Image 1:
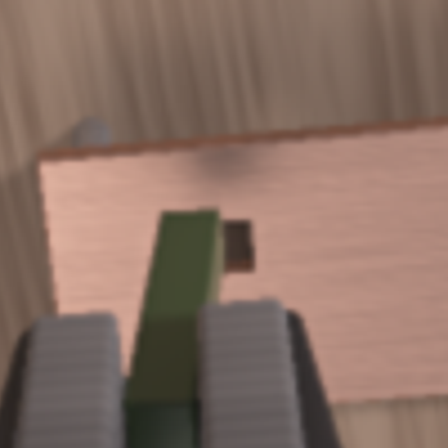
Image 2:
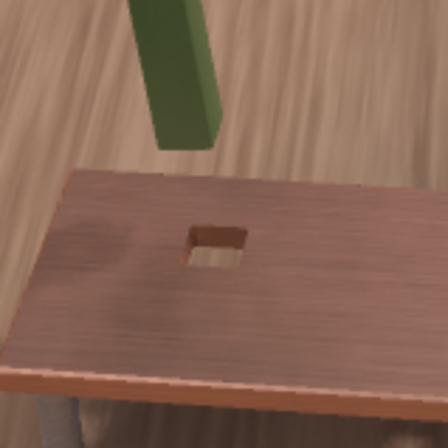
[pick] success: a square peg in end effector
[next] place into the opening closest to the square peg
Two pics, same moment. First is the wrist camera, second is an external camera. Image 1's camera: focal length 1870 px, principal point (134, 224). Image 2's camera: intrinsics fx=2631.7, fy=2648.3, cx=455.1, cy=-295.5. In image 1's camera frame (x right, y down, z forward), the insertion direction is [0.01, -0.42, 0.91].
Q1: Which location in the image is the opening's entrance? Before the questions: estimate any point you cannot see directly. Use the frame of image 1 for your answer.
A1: (224, 247)

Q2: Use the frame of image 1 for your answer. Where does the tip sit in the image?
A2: (192, 236)

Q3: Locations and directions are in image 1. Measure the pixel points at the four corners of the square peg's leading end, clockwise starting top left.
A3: (163, 213), (216, 210), (220, 258), (168, 261)

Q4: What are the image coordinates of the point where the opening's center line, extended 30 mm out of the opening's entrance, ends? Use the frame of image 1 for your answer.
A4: (232, 362)

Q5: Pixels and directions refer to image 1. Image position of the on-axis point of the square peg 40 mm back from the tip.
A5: (164, 406)

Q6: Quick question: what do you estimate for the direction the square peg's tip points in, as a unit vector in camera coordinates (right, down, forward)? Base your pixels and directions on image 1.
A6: [0.10, -0.42, 0.90]

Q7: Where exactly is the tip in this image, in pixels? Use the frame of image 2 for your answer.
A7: (191, 134)

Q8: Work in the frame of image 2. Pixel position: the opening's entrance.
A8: (214, 246)

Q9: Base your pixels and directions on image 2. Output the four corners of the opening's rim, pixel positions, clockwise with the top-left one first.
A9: (191, 224), (249, 228), (237, 268), (178, 264)

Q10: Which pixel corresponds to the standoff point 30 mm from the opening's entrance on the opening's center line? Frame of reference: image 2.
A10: (196, 54)

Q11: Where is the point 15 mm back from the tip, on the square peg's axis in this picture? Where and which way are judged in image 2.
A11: (172, 38)

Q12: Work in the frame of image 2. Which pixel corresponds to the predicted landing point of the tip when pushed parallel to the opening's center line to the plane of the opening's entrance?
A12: (198, 206)

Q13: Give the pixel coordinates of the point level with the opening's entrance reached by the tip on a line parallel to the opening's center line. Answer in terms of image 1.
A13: (190, 196)

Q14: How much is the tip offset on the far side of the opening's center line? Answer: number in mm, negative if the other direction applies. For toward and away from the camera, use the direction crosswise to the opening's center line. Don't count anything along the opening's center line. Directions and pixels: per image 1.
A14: -7

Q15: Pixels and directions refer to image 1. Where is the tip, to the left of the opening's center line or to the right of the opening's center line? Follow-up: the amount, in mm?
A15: left, 4 mm

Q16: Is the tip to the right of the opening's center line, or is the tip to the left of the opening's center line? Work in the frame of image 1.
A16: left

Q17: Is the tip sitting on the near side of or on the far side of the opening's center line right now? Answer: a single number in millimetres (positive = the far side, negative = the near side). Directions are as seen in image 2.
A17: 8

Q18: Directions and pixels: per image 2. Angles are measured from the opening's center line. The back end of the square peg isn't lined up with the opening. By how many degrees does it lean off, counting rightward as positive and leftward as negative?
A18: -5°
